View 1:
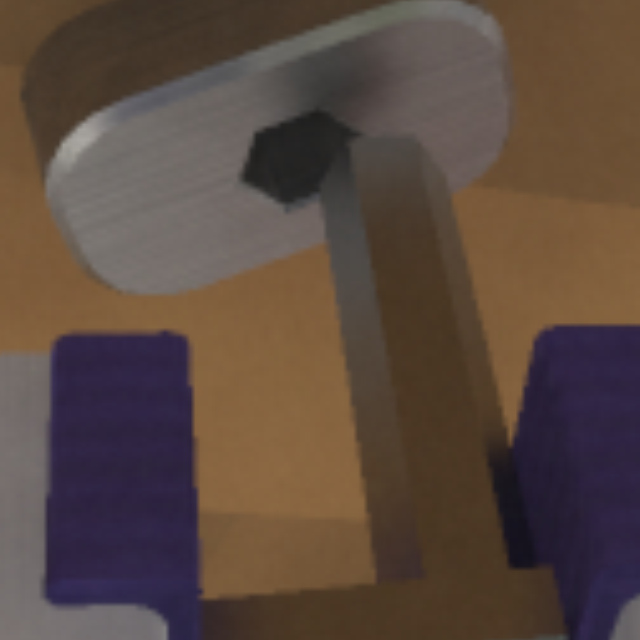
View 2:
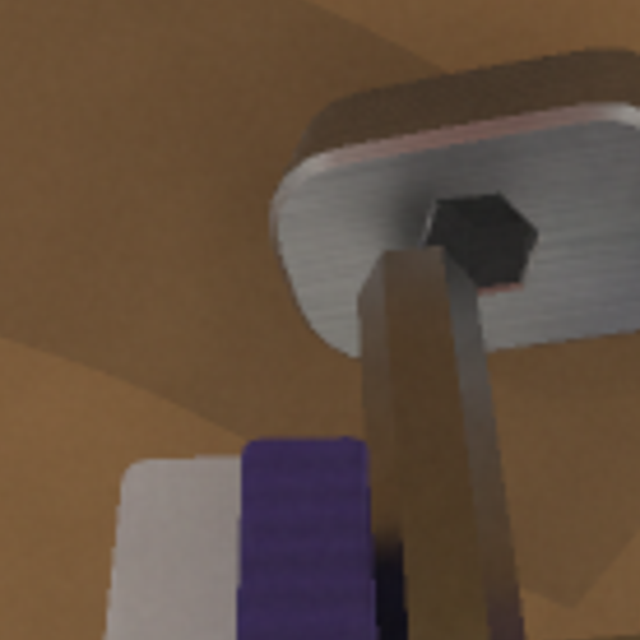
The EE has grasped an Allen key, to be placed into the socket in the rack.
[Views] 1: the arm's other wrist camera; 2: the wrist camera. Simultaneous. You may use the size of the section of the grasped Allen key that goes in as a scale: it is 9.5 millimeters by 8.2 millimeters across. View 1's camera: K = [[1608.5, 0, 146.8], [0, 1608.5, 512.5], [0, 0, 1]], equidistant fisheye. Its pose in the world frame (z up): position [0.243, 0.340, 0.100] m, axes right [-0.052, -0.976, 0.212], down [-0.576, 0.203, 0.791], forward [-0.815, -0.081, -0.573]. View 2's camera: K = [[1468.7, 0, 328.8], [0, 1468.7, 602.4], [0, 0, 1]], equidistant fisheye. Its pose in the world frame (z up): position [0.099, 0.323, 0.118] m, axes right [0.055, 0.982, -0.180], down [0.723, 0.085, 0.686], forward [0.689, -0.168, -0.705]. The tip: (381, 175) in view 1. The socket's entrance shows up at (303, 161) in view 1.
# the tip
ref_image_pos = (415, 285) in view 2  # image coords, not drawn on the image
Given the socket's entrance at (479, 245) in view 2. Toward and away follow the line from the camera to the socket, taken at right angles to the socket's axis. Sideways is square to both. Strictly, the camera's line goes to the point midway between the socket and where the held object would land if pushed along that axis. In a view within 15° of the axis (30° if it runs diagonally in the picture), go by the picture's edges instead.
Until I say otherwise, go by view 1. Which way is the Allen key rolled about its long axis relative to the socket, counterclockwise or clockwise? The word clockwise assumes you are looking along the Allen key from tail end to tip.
clockwise

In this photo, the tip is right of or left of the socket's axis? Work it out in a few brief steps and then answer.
Tip at (381, 175), socket at (303, 161)
Gap along the axis ≈ 4.5 mm
Pushed straight in, it lands at (362, 137)
Its miss has a component of 64.4 px right
Scale that way ≈ 13.07 px/mm
Offset = 64.4 / 13.07 = 4.9 mm
Answer: right

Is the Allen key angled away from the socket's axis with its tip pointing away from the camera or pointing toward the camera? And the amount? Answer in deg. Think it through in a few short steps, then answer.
If it were straight, the Allen key would be seen about 47° from end-on
It's seen about 38° from end-on
Its tail end leans 47 - 38 = 9° toward the camera, so its tip points away from the camera
Answer: away, 9°

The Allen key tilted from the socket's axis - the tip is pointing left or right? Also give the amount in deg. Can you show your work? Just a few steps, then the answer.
Tip at (381, 175)
30 mm back along its center line: (439, 475)
If it were straight, that would be at (523, 493)
The difference has a component of 70.7 px left
At about 16.02 px/mm, that's 70.7 / 16.02 = 4.4 mm
Its tail end leans asin(4.4 / 30) = 8° that way, so its tip points right
Answer: right, 8°
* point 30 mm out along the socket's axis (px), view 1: (429, 466)
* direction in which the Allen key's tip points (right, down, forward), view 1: [-0.02, -0.76, 0.65]
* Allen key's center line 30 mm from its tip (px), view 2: (442, 560)
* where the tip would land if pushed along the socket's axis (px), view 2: (422, 258)

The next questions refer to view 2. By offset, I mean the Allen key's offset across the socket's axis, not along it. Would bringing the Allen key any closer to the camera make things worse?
No

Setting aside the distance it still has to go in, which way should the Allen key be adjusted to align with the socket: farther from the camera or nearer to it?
Nearer

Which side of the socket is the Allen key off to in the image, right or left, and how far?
Left, 4.3 mm
